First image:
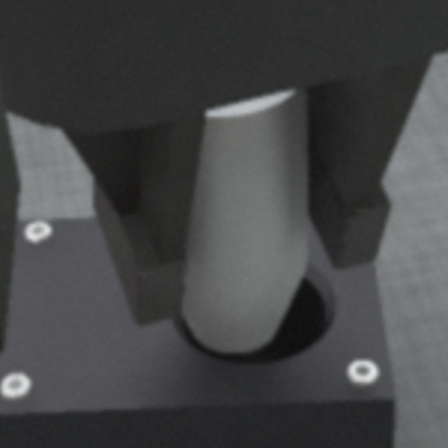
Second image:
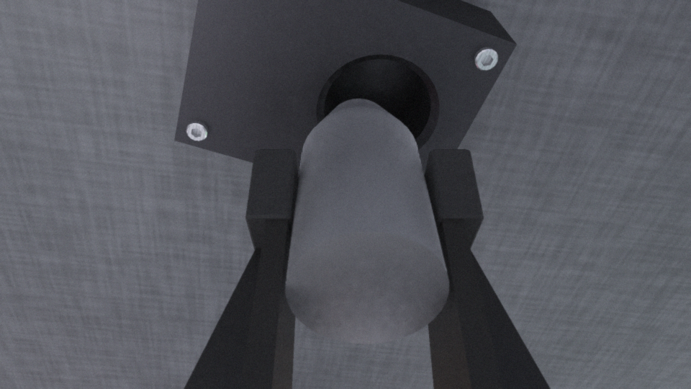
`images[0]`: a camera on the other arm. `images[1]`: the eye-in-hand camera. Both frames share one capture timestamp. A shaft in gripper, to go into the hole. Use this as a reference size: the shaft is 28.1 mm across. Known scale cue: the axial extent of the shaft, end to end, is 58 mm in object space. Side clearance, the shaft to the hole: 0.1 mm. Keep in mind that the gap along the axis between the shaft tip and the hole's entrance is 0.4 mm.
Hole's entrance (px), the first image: (253, 303)
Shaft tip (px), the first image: (234, 321)
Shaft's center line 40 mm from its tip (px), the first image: (226, 155)
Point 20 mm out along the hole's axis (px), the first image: (250, 224)
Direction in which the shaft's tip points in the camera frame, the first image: [0.04, 0.81, 0.58]
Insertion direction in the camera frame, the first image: [0.04, 0.81, 0.58]
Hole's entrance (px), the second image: (377, 114)
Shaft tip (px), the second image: (357, 126)
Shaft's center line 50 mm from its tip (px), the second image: (365, 259)
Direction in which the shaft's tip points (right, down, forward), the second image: [0.00, -0.60, 0.80]
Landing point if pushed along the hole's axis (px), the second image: (357, 126)
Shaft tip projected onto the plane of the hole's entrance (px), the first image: (234, 323)
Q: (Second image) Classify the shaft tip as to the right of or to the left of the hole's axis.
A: Left
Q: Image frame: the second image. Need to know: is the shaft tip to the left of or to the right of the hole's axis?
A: Left
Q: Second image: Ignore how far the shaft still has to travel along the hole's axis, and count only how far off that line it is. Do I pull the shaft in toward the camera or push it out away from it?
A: Pull it in toward the camera, 3 mm.
